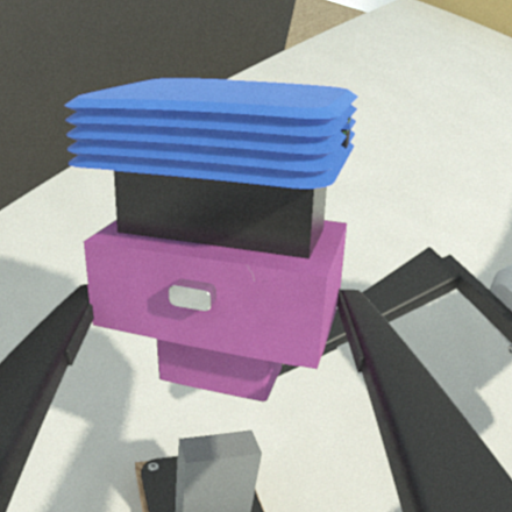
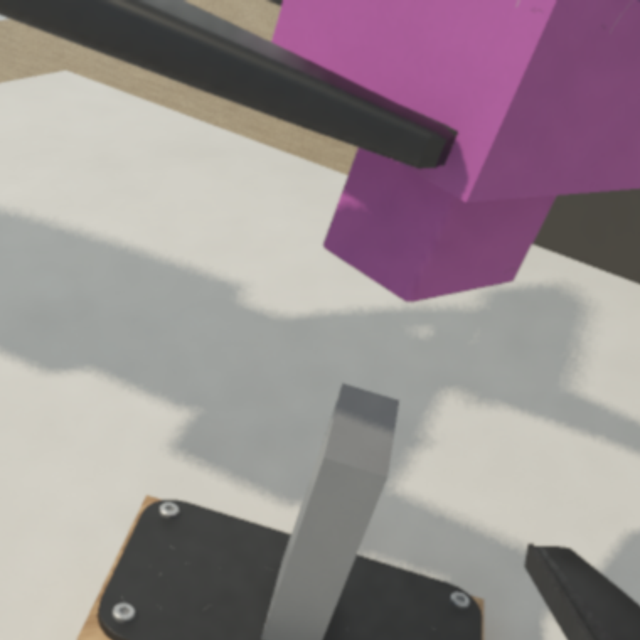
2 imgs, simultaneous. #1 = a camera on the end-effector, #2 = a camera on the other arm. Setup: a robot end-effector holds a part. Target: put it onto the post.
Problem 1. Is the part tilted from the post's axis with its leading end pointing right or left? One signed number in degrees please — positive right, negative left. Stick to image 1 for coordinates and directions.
5
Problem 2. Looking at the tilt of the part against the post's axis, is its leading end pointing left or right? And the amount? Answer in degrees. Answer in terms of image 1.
5° right
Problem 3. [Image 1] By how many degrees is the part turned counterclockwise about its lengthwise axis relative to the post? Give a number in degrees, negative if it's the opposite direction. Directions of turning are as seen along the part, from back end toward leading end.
-34
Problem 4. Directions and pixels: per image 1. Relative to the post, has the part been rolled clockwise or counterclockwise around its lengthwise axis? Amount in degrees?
34° clockwise
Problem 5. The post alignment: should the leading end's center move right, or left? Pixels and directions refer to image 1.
right
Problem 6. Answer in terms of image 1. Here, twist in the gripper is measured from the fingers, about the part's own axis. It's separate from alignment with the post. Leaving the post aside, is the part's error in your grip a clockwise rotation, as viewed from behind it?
Yes
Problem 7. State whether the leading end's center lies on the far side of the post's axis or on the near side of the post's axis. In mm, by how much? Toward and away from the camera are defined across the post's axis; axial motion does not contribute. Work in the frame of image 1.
1 mm to the near side
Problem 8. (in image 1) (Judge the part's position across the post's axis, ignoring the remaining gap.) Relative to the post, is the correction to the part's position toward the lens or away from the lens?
Away from the lens
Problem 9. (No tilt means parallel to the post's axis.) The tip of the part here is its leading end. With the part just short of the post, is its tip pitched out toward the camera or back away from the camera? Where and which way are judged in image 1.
Out toward the camera
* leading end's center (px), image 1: x=220, y=373
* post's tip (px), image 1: x=220, y=446
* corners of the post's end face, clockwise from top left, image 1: x=178, y=438, x=251, y=429, x=262, y=453, x=185, y=463
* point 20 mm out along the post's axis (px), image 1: x=225, y=399
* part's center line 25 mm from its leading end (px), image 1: x=221, y=295
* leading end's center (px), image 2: x=421, y=265
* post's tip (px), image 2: x=363, y=427
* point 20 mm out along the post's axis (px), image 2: x=400, y=327
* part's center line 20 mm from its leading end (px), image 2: x=476, y=138
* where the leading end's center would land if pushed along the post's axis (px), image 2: x=364, y=419
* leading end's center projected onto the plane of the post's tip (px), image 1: x=213, y=447
